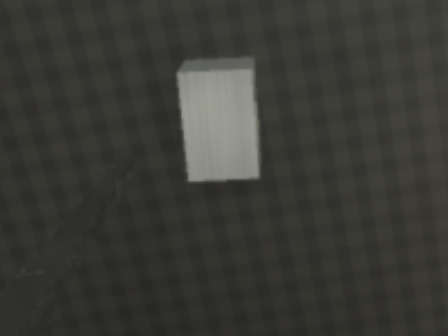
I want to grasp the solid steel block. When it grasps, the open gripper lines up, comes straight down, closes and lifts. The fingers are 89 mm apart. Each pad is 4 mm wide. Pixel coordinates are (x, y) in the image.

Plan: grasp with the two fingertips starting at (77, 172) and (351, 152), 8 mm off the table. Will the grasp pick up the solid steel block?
Yes.
